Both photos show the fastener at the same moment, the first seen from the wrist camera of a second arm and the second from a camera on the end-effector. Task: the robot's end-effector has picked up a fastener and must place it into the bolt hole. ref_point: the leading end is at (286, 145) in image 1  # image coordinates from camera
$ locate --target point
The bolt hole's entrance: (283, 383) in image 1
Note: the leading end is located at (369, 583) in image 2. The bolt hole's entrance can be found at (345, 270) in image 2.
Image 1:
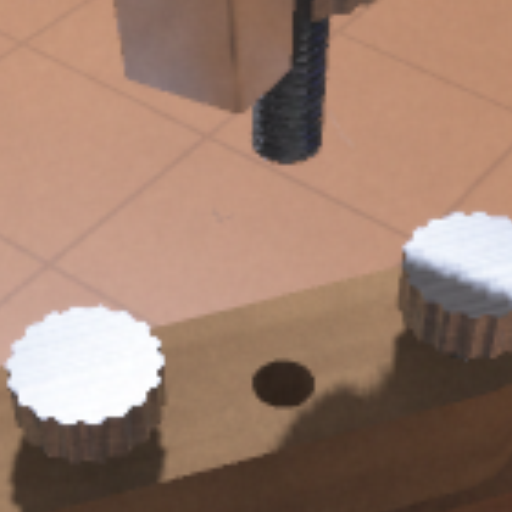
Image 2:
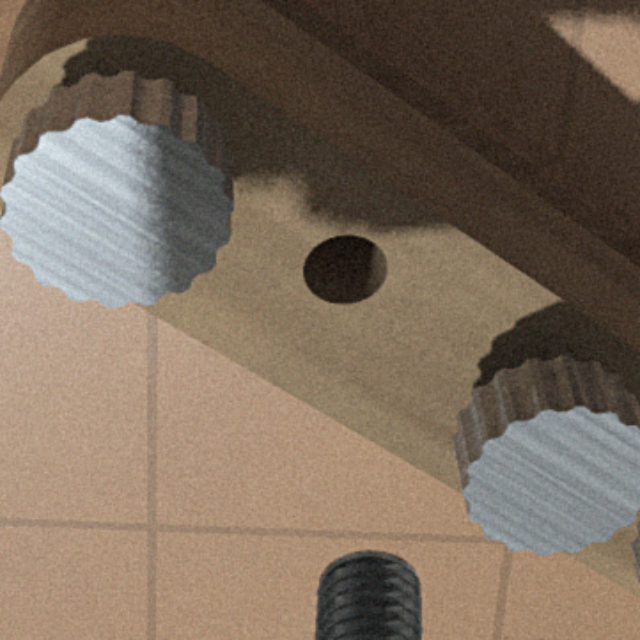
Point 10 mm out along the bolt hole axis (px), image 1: (285, 332)
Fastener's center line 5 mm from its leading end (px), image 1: (288, 106)
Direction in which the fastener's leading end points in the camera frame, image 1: [0.03, 0.71, 0.71]
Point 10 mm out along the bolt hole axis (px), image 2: (353, 333)
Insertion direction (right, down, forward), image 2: [-0.11, -0.49, 0.86]
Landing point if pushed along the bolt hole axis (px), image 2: (336, 279)
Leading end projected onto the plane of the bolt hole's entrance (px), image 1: (279, 376)
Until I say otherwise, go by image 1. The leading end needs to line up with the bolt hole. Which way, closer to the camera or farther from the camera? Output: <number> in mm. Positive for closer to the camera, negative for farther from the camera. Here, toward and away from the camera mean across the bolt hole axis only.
1.3
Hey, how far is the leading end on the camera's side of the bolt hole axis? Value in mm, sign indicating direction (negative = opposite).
-1.3
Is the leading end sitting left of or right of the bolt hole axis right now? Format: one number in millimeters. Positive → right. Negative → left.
-0.5
